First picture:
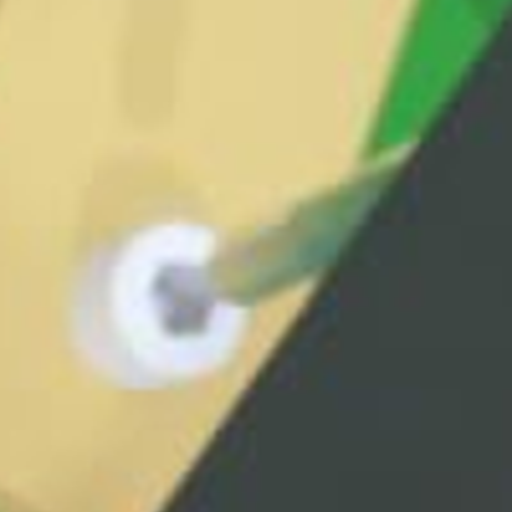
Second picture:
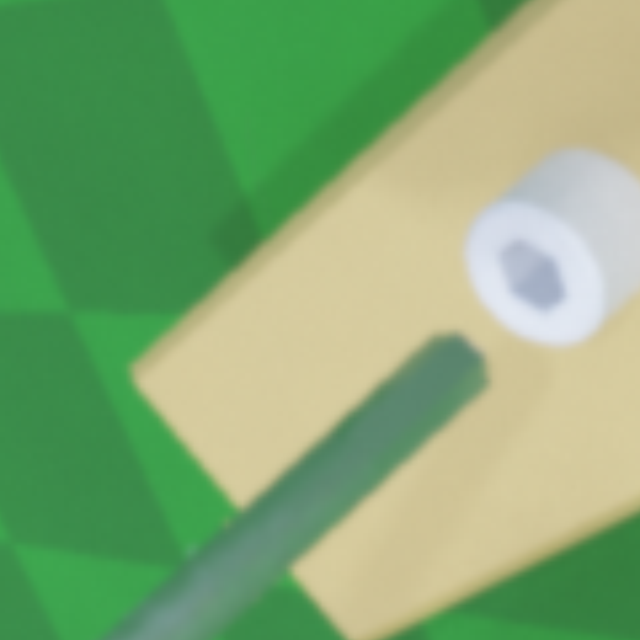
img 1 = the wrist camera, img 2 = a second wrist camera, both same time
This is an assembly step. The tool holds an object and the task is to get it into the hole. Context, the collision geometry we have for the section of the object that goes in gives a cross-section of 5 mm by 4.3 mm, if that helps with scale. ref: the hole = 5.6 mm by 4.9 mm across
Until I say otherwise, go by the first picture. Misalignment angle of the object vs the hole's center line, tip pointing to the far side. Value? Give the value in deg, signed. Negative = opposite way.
-3
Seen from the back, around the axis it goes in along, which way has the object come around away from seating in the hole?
Clockwise
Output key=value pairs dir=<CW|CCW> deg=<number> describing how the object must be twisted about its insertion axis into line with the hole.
dir=CCW deg=17
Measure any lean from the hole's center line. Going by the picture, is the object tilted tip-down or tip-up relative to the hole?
tip-down
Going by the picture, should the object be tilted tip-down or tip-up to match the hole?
tip-up
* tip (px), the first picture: [231, 274]
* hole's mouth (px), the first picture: [184, 296]
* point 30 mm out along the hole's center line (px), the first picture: [461, 212]
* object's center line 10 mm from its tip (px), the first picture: [322, 230]
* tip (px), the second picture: [464, 356]
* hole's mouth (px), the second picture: [529, 278]
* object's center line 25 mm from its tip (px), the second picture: [178, 619]
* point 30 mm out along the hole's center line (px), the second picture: [197, 567]
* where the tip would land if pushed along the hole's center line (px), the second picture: [542, 289]
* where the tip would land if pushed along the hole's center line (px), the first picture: [170, 293]
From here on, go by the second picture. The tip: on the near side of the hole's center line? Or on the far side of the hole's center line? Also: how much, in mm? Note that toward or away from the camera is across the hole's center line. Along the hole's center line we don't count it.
0 mm
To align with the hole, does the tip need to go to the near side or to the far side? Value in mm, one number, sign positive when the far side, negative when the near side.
0
